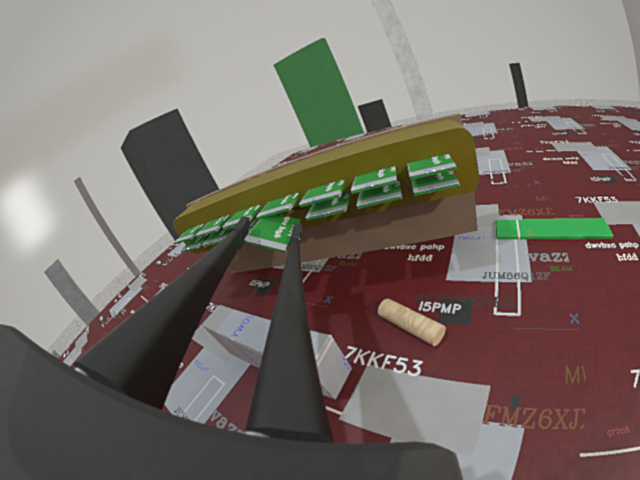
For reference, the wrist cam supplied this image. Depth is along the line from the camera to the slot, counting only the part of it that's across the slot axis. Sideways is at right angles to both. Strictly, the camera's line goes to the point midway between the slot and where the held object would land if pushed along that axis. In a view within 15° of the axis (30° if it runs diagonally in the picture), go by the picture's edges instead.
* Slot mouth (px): (289,210)
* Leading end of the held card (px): (282,217)
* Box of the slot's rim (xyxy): [274, 204, 306, 216]
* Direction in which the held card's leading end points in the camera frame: [0.21, -0.56, 0.80]
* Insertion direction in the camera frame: [0.25, -0.57, 0.78]
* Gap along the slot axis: 9.8 mm
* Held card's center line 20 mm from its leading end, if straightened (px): (270,234)
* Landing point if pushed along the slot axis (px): (287,209)

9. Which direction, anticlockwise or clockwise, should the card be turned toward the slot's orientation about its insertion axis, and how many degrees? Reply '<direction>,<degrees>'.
anticlockwise,30

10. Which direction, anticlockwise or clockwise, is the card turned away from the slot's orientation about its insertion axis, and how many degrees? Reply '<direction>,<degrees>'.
clockwise,30
